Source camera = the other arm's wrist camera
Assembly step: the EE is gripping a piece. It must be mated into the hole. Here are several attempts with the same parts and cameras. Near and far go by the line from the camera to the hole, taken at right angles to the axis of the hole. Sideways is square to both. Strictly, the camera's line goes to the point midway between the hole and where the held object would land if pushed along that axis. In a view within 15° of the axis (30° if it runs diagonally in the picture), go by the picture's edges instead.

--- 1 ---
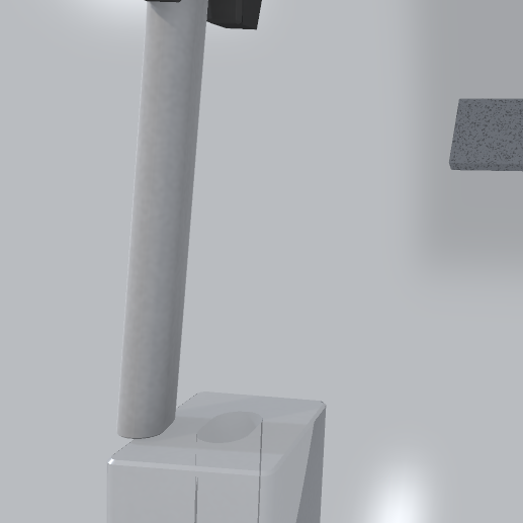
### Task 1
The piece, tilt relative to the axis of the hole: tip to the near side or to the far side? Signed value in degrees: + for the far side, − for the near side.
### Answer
-2.2

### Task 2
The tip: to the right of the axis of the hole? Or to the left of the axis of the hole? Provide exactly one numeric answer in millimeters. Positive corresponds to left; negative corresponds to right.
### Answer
+10
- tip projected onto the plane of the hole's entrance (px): (146, 429)

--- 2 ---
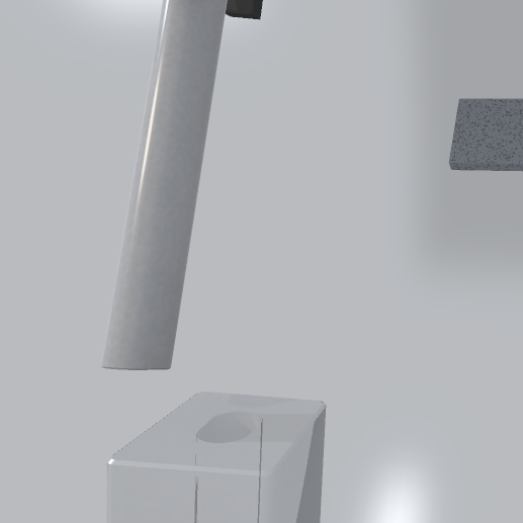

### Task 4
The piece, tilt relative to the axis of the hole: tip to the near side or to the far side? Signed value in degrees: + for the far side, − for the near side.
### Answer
-14.8

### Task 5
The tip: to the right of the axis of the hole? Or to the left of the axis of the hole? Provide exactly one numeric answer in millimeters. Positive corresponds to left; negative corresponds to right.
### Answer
+11
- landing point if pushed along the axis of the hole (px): (136, 420)

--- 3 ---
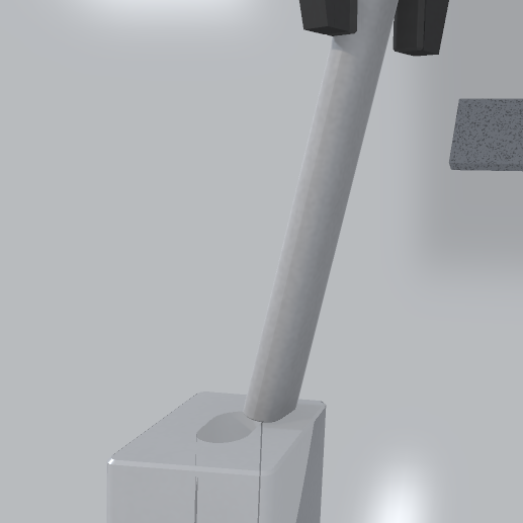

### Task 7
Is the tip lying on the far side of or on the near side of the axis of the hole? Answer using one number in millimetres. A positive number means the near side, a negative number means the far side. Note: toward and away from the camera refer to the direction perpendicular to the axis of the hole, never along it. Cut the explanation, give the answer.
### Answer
-3

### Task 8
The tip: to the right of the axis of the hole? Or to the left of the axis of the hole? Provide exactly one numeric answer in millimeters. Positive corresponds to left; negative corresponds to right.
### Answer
-5
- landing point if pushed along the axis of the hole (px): (270, 414)

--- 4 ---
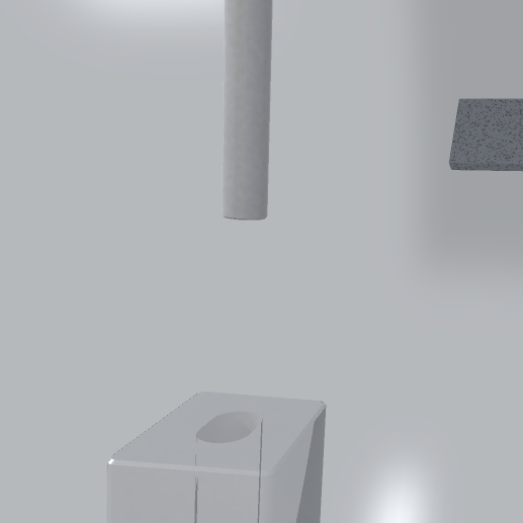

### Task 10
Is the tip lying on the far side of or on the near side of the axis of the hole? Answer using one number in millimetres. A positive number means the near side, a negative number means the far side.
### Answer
-2

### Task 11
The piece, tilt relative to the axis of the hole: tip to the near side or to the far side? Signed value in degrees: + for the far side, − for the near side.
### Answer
+1.8

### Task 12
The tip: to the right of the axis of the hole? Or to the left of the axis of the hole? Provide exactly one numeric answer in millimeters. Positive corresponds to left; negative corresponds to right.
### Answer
-1
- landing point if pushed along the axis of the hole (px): (238, 418)

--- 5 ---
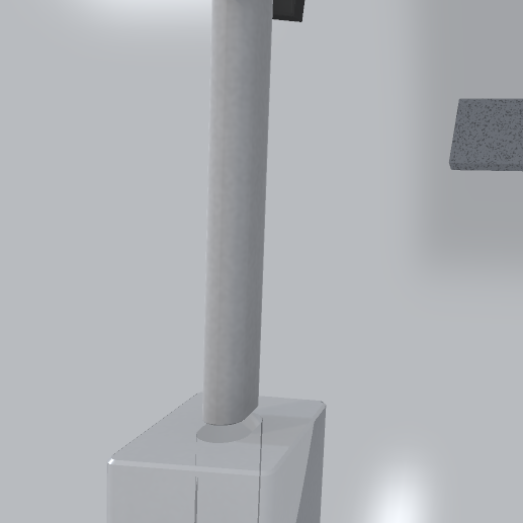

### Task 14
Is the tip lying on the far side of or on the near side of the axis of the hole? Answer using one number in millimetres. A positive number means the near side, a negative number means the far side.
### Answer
0

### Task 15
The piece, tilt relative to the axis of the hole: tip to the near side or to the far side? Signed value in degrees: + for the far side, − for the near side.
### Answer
0.0

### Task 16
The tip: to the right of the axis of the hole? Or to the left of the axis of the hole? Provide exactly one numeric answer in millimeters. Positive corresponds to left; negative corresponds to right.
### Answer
0
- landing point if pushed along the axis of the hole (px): (230, 426)

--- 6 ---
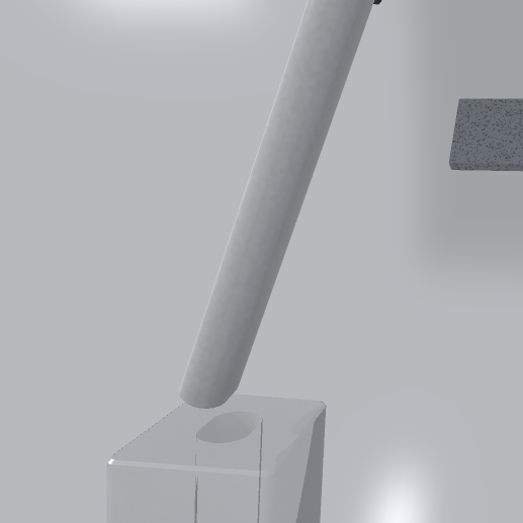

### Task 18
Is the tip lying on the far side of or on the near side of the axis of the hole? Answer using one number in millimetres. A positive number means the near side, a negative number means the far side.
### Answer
+4

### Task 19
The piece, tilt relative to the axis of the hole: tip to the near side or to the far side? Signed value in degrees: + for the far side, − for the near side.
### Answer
+12.5

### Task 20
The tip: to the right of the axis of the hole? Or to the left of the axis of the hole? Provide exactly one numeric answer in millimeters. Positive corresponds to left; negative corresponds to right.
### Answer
+3
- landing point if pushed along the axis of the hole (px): (208, 440)

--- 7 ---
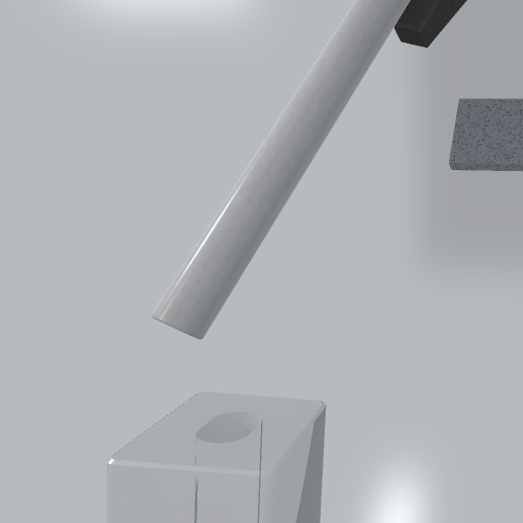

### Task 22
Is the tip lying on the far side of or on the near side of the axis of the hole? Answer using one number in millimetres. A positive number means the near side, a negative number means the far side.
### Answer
+6

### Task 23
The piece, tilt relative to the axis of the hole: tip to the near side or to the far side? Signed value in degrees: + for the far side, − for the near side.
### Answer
-16.0

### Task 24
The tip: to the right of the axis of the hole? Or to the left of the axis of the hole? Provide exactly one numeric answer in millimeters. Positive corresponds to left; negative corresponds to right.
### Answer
+6
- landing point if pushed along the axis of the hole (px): (174, 450)

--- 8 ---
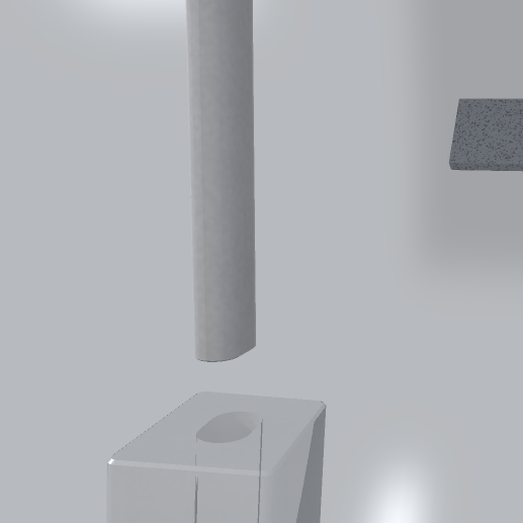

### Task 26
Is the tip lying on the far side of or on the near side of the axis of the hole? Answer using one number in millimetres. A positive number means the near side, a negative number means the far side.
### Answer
+2

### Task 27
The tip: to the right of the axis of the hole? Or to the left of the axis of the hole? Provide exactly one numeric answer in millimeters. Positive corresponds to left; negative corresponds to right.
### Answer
+1
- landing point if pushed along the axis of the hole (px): (224, 432)
